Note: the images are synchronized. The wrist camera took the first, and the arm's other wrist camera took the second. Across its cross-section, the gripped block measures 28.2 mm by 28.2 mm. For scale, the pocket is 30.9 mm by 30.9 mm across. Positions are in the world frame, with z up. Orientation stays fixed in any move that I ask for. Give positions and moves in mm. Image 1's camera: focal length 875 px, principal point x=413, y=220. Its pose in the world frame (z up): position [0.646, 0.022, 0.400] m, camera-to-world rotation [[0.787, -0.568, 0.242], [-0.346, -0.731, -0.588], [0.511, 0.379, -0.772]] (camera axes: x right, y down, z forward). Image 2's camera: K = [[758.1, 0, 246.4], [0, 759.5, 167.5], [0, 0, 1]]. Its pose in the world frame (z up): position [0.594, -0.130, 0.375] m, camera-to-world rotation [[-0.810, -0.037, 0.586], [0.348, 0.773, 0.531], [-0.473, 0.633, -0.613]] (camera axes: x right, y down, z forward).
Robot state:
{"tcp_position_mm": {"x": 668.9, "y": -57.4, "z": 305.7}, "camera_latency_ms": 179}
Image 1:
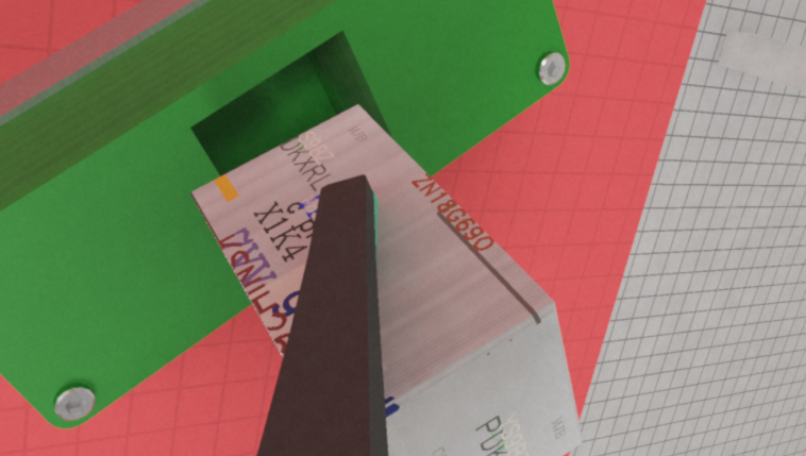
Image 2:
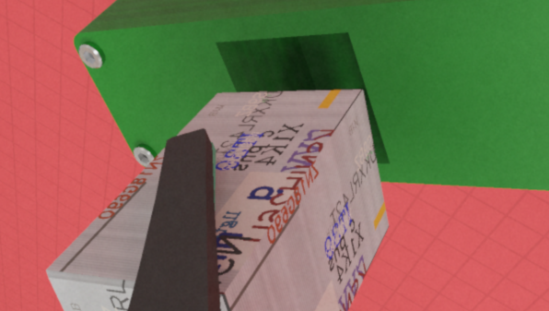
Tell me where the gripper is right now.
{"x": 668.9, "y": -57.4, "z": 305.7}

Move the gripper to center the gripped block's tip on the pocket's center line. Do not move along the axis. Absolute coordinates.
{"x": 678.0, "y": -57.7, "z": 305.7}

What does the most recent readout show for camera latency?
179 ms
